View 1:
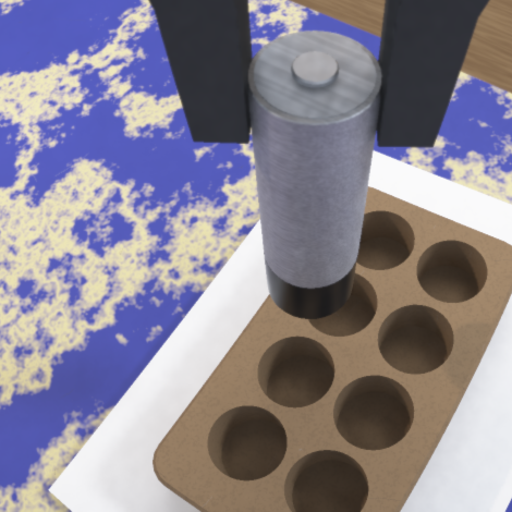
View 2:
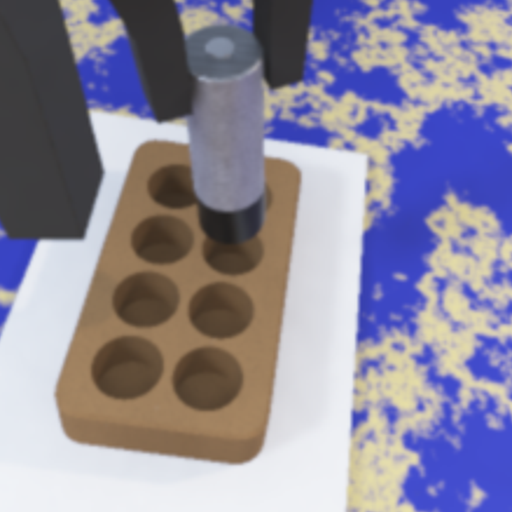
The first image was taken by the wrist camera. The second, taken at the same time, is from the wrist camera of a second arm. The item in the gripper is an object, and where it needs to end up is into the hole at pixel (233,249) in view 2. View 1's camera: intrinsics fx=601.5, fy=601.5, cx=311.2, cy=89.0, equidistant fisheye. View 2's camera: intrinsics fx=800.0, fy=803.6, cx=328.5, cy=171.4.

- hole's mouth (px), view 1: (295, 371)
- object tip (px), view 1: (310, 281)
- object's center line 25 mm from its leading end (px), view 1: (311, 228)
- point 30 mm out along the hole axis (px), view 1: (281, 334)
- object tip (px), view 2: (231, 217)
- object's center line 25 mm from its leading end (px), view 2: (228, 166)
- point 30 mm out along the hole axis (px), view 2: (238, 196)
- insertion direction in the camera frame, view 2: [-0.15, 0.66, 0.73]
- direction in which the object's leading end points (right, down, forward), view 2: [-0.05, 0.63, 0.77]
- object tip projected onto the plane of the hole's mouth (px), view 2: (226, 281)
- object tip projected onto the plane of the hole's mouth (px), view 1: (321, 333)
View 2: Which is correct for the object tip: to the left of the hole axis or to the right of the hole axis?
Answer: left
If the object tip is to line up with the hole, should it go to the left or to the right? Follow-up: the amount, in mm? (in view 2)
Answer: 1.4 mm right
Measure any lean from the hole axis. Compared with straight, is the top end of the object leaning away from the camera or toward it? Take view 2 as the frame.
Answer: Toward
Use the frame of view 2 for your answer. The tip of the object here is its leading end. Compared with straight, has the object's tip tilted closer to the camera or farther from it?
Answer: Farther from the camera.
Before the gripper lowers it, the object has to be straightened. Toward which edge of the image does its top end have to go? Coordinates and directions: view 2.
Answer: Right
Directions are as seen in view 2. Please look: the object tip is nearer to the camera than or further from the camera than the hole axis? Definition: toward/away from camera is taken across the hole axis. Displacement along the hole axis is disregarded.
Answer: nearer
